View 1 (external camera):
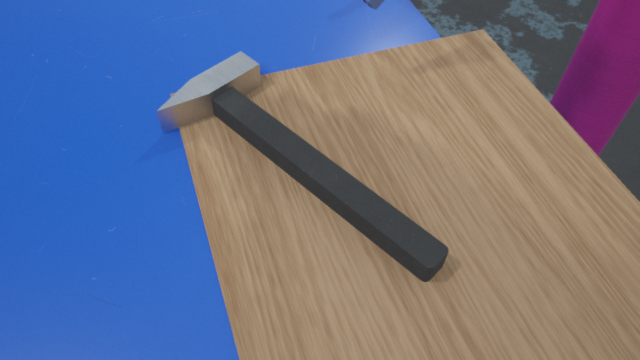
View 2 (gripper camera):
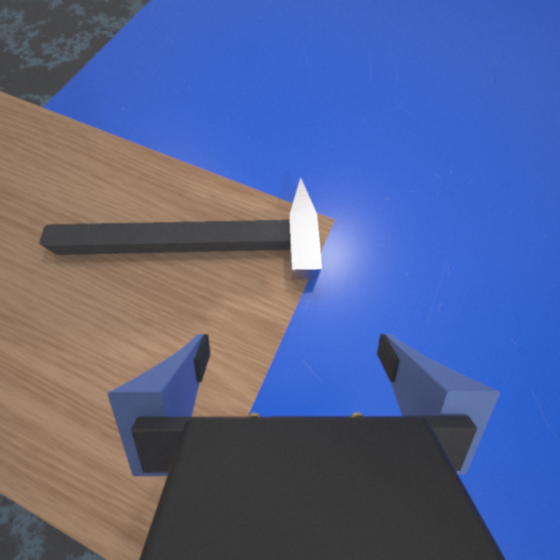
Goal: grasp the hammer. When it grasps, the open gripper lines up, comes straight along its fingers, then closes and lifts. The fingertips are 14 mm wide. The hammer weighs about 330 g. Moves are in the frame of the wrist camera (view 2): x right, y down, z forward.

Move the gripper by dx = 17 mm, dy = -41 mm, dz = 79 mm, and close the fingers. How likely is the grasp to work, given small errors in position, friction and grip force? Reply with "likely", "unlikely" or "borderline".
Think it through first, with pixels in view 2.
Open fingertips: (254, 272) and (366, 272)
Their height above the table: 14 mm
Way in: clear.
The fingers overlap it by 7 mm from their tips.
Width at the pads: 22 mm
Once gripped, the pads press on it head-on.
Weight: about 330 g
Center of mass: (285, 236)
The pads can hold that.
Answer: likely
